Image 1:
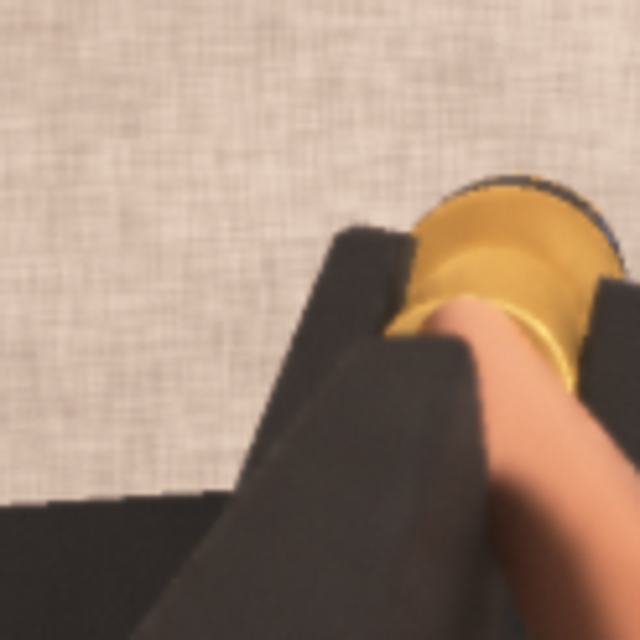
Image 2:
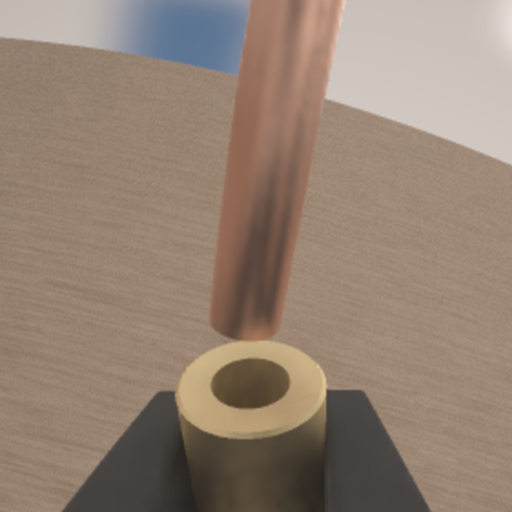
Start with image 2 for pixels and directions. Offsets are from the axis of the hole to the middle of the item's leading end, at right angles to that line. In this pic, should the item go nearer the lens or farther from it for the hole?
Nearer
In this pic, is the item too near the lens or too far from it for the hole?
Too far
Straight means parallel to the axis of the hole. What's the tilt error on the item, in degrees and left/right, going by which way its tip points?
10° left
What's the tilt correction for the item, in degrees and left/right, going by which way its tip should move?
10° right
